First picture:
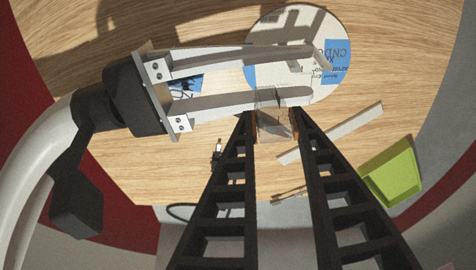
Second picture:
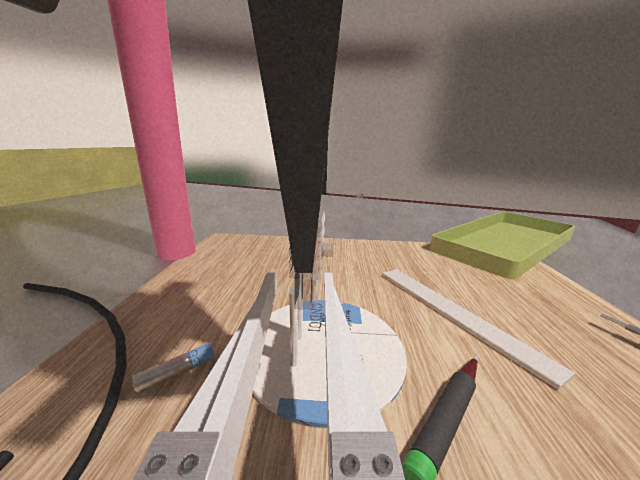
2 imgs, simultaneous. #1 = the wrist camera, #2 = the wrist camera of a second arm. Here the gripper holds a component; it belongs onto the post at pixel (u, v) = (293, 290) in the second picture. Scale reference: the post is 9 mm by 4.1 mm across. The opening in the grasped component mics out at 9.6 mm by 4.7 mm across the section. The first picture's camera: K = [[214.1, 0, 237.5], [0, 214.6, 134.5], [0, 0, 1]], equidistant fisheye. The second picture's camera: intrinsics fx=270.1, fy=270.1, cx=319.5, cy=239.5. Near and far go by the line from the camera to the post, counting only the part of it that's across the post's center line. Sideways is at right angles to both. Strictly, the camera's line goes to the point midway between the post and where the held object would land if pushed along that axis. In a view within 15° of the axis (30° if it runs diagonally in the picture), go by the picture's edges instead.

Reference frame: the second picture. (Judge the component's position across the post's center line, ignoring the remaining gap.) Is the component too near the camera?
Yes
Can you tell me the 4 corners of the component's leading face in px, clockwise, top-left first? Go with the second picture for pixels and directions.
(299, 293), (318, 294), (315, 310), (294, 309)
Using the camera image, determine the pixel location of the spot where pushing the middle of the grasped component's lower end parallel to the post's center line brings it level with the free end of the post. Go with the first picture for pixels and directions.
(263, 84)
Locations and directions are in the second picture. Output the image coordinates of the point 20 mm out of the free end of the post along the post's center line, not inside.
(293, 259)
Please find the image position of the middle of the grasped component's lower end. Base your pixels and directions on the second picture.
(306, 301)
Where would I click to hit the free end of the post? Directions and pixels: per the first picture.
(296, 70)
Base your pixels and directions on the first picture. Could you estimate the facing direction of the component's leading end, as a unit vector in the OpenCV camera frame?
[-0.05, -0.69, 0.72]
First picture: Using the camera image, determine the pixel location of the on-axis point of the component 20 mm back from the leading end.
(269, 108)
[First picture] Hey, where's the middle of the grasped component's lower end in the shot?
(264, 91)
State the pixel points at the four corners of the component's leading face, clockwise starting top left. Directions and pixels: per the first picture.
(254, 86), (275, 84), (275, 96), (254, 98)
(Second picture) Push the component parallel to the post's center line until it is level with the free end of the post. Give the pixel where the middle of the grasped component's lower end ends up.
(306, 317)
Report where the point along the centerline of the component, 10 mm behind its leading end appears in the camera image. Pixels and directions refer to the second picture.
(307, 283)
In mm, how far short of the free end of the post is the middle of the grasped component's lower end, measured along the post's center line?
9 mm
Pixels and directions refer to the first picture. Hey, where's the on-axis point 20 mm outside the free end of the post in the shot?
(303, 84)
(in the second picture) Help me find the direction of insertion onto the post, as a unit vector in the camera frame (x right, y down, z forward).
[-0.03, 0.94, 0.35]
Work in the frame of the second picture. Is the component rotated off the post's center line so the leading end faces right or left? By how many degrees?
0°
